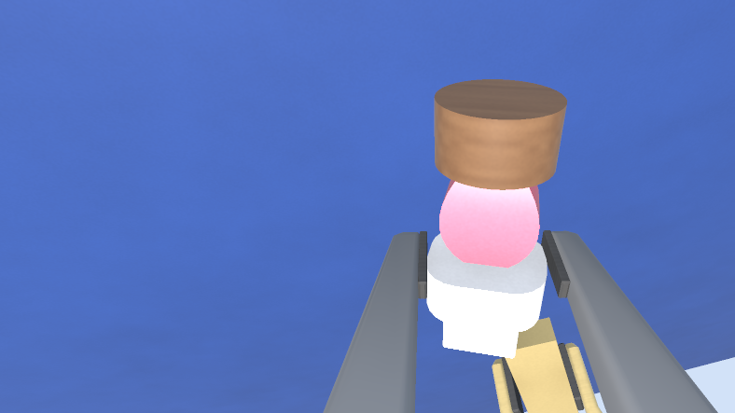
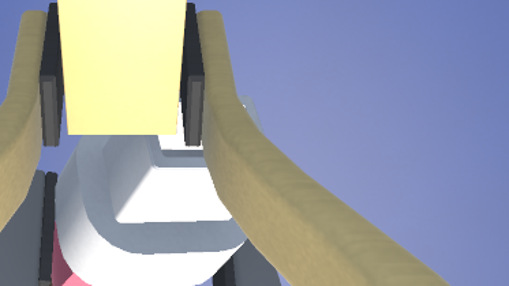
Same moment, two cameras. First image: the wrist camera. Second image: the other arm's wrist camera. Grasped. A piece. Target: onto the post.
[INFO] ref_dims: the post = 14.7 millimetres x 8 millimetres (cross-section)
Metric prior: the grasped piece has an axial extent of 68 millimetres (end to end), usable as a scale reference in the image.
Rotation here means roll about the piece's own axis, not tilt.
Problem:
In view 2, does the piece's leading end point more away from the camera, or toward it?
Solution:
toward

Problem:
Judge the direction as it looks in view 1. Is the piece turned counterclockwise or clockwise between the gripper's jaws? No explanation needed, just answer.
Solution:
clockwise

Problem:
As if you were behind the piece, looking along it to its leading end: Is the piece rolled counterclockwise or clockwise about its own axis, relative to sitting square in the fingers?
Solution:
clockwise

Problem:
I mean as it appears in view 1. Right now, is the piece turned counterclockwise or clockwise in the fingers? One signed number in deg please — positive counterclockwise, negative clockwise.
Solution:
-11

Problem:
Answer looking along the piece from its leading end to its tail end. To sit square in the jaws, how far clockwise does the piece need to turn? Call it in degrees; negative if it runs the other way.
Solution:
11
